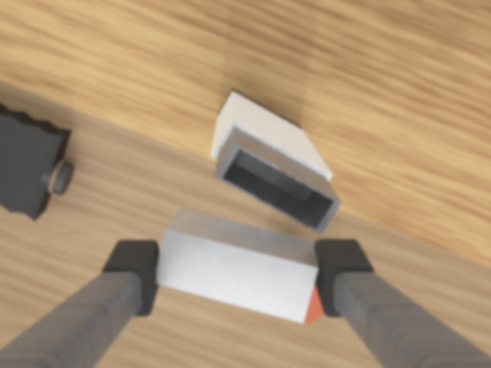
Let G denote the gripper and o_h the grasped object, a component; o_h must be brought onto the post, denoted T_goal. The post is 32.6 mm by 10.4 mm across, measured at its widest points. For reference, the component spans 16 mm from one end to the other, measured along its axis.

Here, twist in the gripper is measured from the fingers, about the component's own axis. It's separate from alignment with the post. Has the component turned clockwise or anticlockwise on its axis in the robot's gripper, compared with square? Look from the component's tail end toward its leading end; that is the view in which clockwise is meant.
Clockwise
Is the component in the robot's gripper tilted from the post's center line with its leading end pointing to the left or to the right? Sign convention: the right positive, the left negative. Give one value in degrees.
+6
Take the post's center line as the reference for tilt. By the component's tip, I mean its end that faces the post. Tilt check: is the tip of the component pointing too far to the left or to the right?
right
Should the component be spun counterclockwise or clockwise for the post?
Clockwise
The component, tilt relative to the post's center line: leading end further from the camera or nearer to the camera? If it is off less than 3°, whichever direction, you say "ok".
ok
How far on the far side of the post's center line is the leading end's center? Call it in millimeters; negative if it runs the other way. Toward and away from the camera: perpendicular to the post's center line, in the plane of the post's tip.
+13.7
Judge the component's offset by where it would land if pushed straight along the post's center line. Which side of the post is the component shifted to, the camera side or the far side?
The far side, 13.7 mm.
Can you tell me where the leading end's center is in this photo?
[240, 248]
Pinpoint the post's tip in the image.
[278, 189]
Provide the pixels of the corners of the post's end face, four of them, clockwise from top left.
[233, 142], [342, 202], [321, 235], [214, 176]
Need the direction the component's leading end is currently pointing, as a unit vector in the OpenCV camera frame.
[0.15, -0.19, 0.97]
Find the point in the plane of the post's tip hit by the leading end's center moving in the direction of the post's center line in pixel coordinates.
[240, 243]
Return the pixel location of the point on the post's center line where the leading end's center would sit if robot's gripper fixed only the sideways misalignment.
[279, 193]
